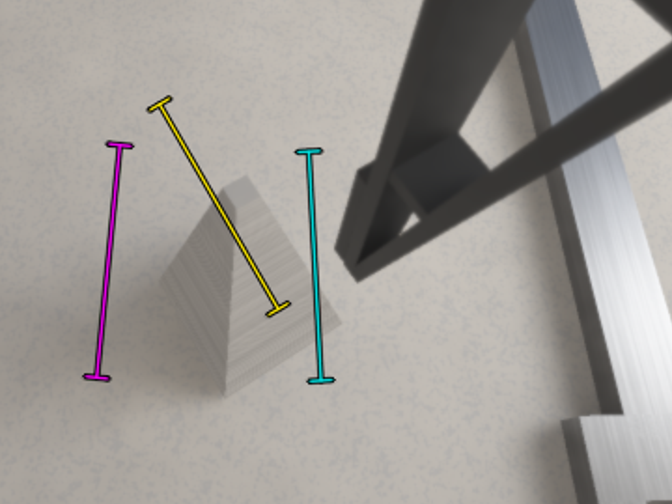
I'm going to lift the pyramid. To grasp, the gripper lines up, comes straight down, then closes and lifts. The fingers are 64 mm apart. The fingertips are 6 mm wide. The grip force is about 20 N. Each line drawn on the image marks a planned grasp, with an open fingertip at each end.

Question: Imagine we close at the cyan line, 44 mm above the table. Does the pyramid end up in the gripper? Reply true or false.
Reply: false
